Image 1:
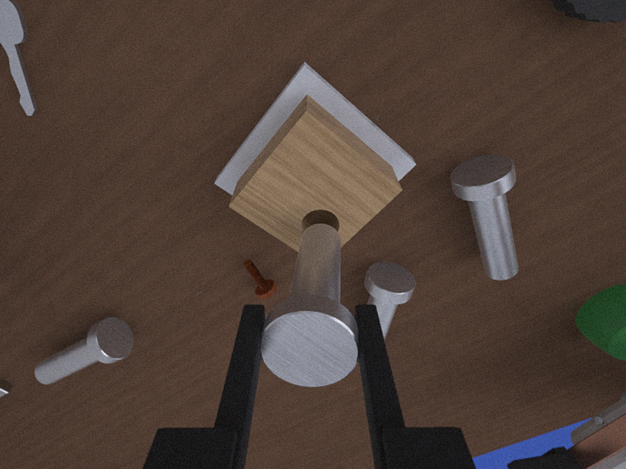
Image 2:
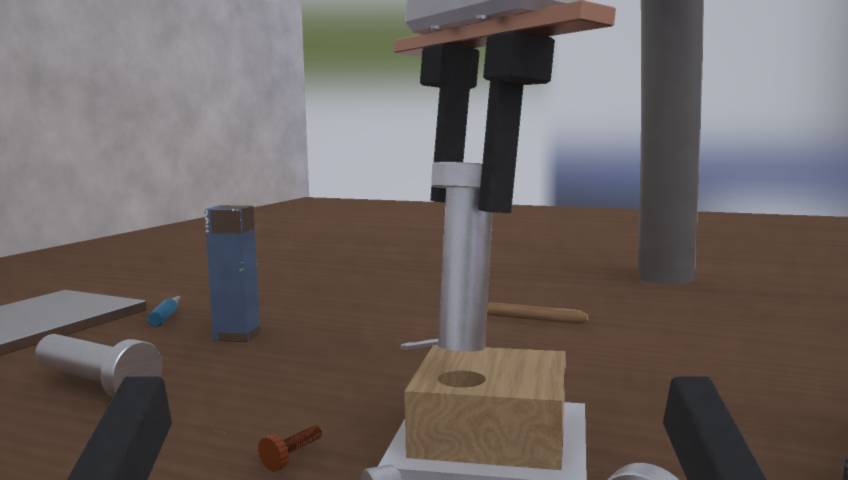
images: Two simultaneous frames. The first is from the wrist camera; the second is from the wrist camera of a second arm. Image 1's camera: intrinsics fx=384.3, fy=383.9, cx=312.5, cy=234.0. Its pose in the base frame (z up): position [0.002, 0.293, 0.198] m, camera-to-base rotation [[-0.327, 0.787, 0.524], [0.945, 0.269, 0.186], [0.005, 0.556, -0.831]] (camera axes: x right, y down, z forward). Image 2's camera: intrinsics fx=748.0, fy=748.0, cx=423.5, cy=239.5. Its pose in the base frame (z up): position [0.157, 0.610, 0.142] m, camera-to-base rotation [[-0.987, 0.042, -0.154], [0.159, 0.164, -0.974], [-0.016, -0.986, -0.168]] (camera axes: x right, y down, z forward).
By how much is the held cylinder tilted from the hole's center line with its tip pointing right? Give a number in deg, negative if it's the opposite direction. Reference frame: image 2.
-4

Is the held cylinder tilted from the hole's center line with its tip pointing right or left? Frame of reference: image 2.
Left

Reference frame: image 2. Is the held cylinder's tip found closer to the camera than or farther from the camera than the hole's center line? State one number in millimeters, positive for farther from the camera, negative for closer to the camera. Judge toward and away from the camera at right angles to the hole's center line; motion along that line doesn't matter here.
-0.1

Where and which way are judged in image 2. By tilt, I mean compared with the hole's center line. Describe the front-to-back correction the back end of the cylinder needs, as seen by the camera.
Leaning toward the camera

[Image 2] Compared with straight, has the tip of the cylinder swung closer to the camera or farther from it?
closer
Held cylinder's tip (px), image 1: (320, 241)
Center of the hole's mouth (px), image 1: (320, 226)
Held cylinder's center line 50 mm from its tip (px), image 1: (313, 307)
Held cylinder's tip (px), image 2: (461, 346)
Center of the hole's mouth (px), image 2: (461, 378)
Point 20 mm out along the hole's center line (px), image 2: (461, 330)
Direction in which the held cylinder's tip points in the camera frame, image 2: [-0.05, 1.00, 0.05]
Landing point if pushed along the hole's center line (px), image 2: (461, 378)
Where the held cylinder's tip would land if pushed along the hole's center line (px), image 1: (320, 226)

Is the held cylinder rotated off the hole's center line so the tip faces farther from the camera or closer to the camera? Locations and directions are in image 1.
Farther
